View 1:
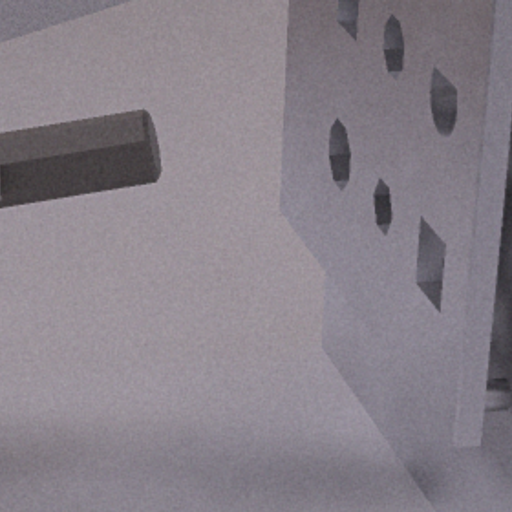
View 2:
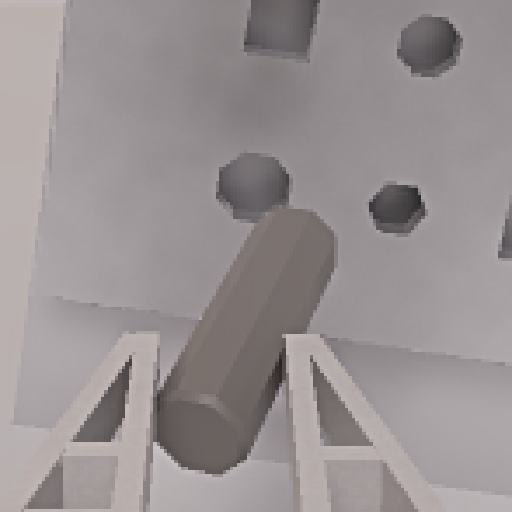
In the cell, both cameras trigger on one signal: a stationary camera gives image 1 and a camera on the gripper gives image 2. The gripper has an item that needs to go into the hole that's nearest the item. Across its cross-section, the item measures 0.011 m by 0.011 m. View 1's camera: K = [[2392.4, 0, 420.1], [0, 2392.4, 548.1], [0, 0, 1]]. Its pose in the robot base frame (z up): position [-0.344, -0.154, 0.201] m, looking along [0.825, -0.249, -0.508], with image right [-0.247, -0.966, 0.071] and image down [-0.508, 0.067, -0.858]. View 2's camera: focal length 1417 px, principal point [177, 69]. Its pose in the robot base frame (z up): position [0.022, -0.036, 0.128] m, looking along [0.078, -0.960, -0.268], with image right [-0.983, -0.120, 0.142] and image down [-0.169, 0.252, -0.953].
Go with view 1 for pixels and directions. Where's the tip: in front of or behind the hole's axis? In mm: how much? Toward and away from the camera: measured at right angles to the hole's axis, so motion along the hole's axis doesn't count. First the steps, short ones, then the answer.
View 1: tip at [154, 145], hole at [339, 154]
View 2: tip at [297, 241], hole at [254, 188]
Let g be the gap along the axis, d the offset away from view 1's camera, and s the offset downward in view 1
s ≈ -3.4 mm
In view 1 it looks 29.5 mm out along the axis: 0.95 g + 0.3 d = 29.5
In view 2 it looks 5.3 mm across the axis (right is positive): -0.98 d + 0.17 s = 5.3
Solving: g = 32.9 mm, d = -6.0 mm
Final answer: in front, 6.0 mm
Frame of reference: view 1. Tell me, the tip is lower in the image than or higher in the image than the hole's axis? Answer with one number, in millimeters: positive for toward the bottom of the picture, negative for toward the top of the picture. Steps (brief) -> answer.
Tip at [154, 145], hole at [339, 154]
Gap along the axis ≈ 32.9 mm
Pushed straight in, it lands at [349, 133]
Its miss has a component of 20.6 px toward the top of the picture
Scale that way ≈ 6.1 px/mm
Offset = 20.6 / 6.1 = 3.4 mm
Final answer: -3.4
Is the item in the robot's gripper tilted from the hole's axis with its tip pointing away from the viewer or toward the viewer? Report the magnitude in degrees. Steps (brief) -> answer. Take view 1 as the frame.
If it were straight, the item would be seen about 77° from end-on
It's seen about 97° from end-on
Its back end leans 97 - 77 = 20° away from the viewer, so its tip points toward the viewer
Final answer: toward, 20 degrees
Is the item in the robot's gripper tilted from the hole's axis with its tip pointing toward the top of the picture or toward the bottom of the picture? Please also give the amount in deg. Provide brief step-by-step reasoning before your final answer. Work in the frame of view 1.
Tip at [154, 145]
20 mm back along its center line: [32, 165]
If it were straight, that would be at [31, 152]
The difference has a component of 12.9 px toward the bottom of the picture
At about 6.36 px/mm, that's 12.9 / 6.36 = 2.0 mm
Its back end leans asin(2.0 / 20) = 6° that way, so its tip points toward the top of the picture
Final answer: up, 6 degrees
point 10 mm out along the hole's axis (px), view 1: [282, 158]
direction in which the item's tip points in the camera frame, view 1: [0.99, -0.16, -0.04]
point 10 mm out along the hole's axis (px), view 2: [255, 211]
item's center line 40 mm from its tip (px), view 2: [197, 433]
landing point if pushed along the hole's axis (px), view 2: [286, 159]
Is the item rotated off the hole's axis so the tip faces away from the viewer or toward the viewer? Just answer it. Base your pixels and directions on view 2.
toward
